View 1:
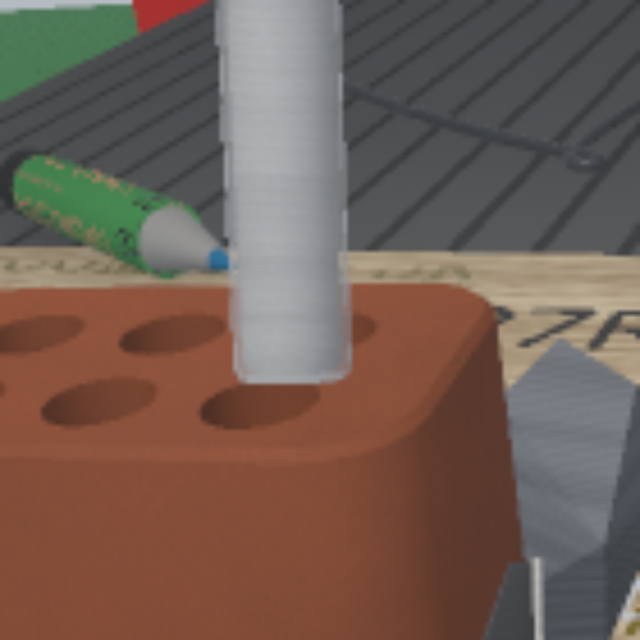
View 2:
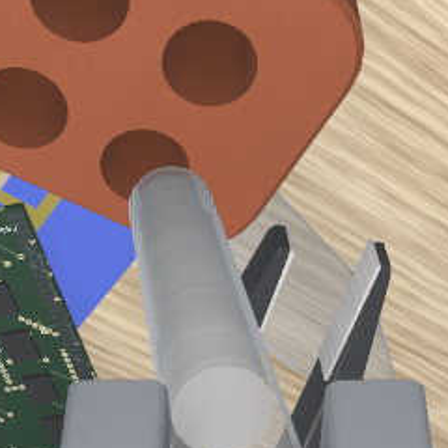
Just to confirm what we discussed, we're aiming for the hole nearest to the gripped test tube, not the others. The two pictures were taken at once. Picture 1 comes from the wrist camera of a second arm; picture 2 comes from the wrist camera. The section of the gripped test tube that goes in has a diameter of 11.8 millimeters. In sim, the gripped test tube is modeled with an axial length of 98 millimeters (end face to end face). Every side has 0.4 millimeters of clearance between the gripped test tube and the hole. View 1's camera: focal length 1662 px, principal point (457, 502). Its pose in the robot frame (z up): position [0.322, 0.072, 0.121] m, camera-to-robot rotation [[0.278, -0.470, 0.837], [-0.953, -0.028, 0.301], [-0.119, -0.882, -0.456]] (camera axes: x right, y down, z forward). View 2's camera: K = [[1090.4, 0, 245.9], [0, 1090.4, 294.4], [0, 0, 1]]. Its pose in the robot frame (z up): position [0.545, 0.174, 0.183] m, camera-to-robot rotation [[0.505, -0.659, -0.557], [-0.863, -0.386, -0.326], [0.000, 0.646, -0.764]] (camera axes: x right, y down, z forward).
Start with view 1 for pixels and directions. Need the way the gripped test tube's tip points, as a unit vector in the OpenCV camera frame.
[0.02, 0.98, 0.21]
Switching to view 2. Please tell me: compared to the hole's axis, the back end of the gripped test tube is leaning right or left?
Right
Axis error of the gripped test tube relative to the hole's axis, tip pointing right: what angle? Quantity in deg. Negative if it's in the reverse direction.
-7
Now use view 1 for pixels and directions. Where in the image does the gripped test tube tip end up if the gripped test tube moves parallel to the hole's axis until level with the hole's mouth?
(298, 409)
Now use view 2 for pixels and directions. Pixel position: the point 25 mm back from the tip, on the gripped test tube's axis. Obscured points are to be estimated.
(189, 281)
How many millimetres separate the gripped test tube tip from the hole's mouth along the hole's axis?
4 mm
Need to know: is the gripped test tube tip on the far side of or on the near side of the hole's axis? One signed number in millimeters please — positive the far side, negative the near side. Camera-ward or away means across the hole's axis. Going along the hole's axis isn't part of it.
3
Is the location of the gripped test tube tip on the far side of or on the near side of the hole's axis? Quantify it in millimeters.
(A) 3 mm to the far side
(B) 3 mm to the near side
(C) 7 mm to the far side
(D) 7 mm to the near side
A
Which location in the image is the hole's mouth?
(145, 167)
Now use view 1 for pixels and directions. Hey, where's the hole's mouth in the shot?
(259, 402)
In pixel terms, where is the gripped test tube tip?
(293, 377)
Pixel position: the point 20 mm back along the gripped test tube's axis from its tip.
(284, 174)
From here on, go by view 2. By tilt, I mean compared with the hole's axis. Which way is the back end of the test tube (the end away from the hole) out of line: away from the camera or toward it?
Toward it
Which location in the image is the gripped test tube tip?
(170, 204)
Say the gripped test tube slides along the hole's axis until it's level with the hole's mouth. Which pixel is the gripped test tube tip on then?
(171, 189)
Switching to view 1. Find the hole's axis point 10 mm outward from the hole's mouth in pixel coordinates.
(242, 312)
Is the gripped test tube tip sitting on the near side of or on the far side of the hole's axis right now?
Near side
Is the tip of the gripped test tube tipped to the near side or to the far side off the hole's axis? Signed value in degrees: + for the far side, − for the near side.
-14
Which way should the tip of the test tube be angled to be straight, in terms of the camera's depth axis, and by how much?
Away from the camera, 14°
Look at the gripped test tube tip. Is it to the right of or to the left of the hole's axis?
Right
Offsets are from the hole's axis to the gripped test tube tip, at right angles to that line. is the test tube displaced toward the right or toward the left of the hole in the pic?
toward the right
